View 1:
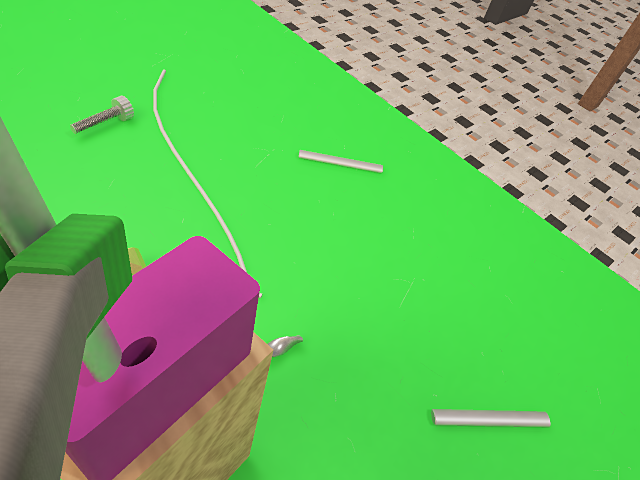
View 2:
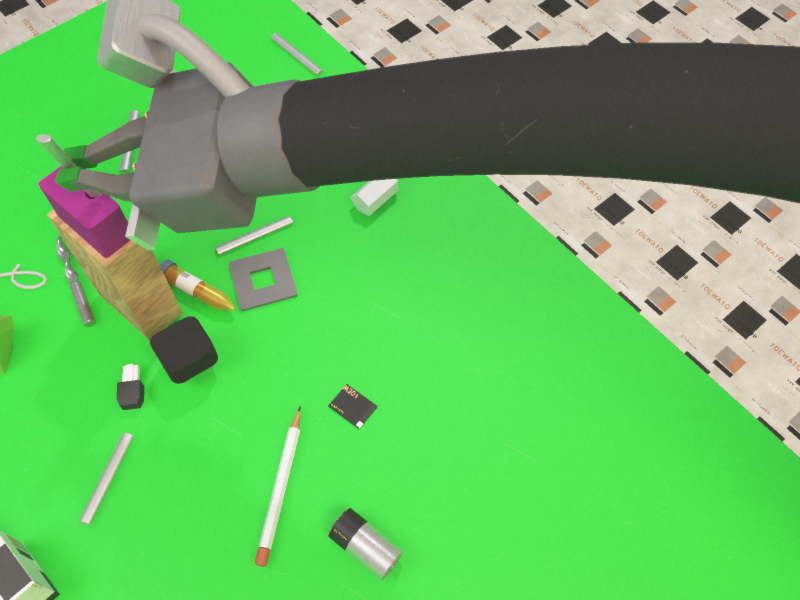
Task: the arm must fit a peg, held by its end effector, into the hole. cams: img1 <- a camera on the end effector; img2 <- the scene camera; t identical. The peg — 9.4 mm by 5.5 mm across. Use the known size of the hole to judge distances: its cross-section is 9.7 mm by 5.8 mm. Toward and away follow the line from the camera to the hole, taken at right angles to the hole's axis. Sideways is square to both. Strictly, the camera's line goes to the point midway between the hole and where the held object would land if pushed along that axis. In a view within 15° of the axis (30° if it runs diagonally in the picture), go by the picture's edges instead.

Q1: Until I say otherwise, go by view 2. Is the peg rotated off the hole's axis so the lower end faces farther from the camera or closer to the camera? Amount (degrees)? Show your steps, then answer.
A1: Lower end at (95, 194)
50 mm back along its center line: (61, 157)
If it were straight, that would be at (69, 146)
The difference has a component of 5.9 px closer to the camera
At about 1.22 px/mm, that's 5.9 / 1.22 = 4.8 mm
Its back end leans asin(4.8 / 50) = 6° that way, so its lower end points farther from the camera
Final answer: 6 deg farther
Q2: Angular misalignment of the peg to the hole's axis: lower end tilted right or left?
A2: Right
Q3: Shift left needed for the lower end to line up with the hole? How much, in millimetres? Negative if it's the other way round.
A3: 3.2
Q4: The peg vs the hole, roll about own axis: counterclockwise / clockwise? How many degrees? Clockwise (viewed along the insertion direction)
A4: 35 deg counterclockwise
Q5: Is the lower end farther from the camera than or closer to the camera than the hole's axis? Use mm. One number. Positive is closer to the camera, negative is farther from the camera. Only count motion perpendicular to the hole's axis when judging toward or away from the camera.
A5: 7.3
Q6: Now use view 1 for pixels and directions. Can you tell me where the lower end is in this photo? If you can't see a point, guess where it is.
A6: (108, 364)
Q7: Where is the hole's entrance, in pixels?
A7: (138, 351)
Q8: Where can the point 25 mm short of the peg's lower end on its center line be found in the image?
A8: (67, 293)
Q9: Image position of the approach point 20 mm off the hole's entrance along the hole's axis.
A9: (128, 307)
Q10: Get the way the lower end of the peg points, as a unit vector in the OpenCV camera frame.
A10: [-0.01, 0.70, 0.71]
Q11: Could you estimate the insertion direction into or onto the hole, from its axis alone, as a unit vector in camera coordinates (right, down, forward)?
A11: [-0.17, 0.64, 0.75]
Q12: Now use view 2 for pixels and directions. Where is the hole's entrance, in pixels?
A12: (90, 194)
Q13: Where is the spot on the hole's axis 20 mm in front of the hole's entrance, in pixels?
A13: (80, 176)
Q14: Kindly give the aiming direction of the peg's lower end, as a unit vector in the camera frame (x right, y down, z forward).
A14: [0.07, 0.33, 0.94]
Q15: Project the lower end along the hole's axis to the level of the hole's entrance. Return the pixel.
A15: (98, 199)
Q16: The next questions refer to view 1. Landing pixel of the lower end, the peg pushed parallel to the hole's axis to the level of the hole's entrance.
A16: (112, 376)
